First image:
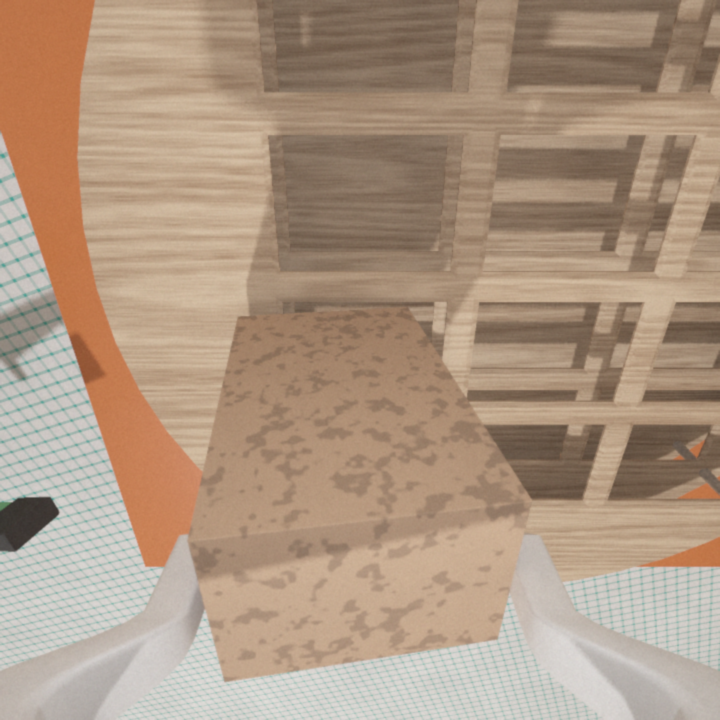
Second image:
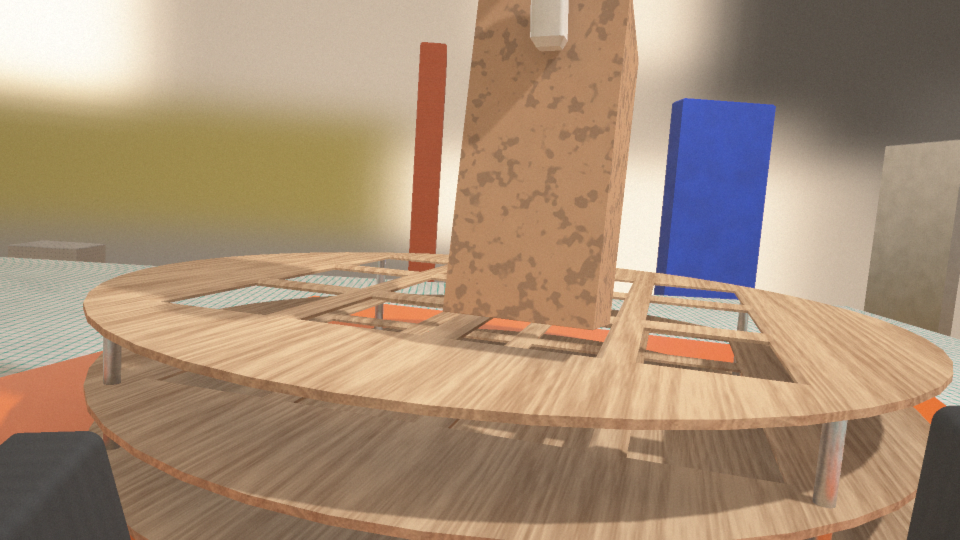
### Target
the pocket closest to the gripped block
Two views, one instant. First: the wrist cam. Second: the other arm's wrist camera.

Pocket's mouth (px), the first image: [364, 356]
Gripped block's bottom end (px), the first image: [326, 364]
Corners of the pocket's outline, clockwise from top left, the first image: [281, 303], [448, 303], [438, 403], [290, 403]
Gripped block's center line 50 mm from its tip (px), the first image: [343, 460]
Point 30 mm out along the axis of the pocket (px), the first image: [365, 403]
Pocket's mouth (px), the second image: [540, 328]
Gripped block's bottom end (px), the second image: [535, 318]
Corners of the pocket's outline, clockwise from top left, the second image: [452, 337], [500, 308], [612, 320], [595, 355]
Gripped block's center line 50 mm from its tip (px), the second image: [554, 150]
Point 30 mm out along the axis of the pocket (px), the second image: [548, 232]
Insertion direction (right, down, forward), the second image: [-0.07, 0.99, 0.12]
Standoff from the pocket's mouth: 5.3 mm
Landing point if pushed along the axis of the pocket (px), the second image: [533, 336]
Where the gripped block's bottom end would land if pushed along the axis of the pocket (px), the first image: [327, 357]
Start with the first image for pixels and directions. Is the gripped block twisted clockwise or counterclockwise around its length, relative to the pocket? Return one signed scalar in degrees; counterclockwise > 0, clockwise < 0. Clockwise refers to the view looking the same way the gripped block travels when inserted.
0.0
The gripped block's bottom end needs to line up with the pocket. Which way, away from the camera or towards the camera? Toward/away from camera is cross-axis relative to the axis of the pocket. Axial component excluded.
Towards
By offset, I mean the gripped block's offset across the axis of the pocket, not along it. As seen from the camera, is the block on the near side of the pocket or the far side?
far
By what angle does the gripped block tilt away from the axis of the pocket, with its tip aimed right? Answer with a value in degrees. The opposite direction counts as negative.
-8.4
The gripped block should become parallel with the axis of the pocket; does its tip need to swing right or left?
Right
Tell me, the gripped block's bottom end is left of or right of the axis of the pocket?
Left
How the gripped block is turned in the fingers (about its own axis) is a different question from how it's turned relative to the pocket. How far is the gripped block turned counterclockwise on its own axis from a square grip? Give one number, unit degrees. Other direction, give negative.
0.0
